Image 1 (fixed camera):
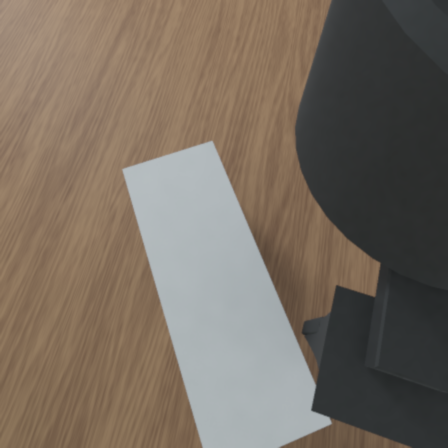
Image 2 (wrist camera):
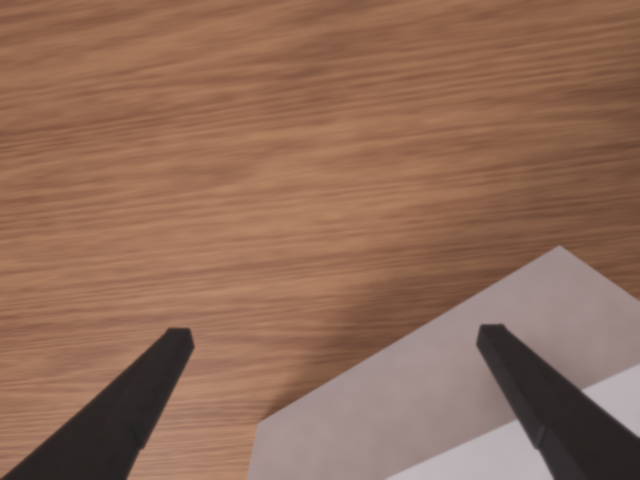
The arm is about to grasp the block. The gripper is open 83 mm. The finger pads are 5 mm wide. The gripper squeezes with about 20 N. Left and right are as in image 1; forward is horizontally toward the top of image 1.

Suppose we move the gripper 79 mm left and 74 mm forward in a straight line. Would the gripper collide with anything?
Yes
